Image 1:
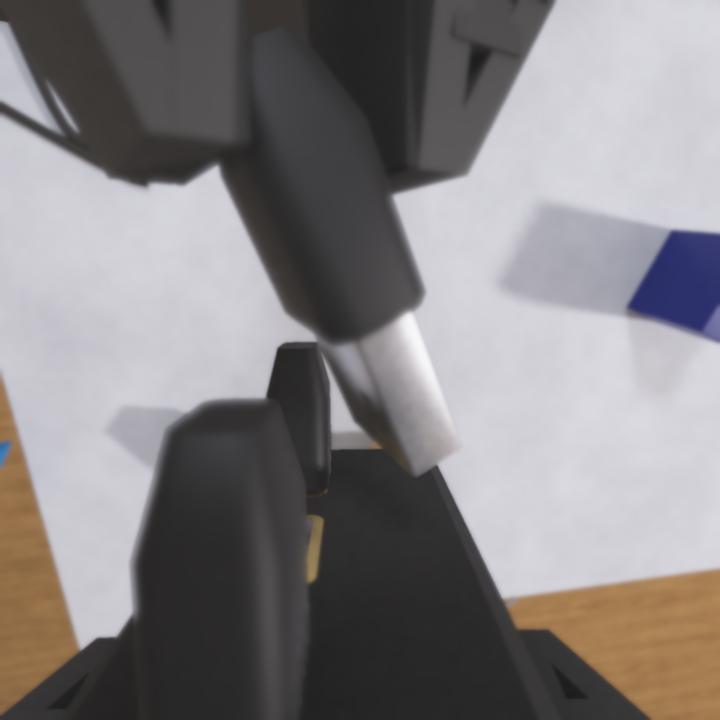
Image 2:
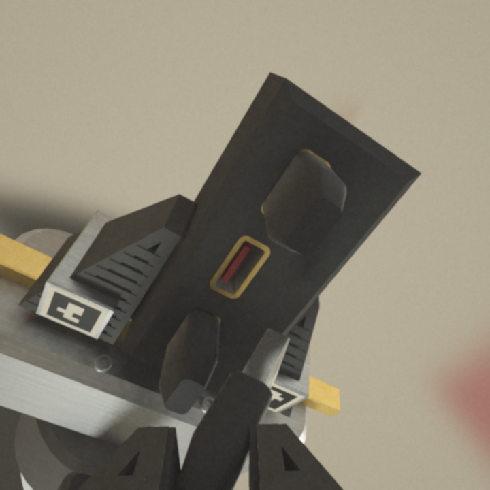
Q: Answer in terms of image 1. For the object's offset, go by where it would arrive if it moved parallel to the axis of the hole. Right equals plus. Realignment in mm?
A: -11.0 mm
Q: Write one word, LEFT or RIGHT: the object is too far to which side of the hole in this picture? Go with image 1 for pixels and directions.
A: RIGHT
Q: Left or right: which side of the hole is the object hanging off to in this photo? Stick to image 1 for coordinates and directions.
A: right
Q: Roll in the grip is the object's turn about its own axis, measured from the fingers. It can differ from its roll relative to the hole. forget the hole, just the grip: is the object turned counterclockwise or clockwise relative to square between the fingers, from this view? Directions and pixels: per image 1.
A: clockwise
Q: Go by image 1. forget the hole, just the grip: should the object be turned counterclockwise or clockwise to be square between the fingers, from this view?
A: counterclockwise
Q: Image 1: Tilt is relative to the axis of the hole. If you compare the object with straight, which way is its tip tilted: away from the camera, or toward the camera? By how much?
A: Away from the camera, 17 degrees
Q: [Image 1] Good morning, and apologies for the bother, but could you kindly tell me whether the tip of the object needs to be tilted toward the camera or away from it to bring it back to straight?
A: Toward
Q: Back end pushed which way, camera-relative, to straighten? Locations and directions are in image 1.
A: Away from the camera.
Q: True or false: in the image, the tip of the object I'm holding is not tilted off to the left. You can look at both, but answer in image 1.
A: True
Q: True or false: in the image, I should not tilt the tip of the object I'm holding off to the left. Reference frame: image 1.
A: False
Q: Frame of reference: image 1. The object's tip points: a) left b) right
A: b
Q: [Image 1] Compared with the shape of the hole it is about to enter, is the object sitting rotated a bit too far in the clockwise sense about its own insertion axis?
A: No
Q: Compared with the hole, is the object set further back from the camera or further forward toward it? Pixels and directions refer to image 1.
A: Further forward
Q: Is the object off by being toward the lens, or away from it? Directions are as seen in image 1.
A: Toward the lens, 6.9 mm.
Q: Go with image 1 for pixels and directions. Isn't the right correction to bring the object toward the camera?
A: No
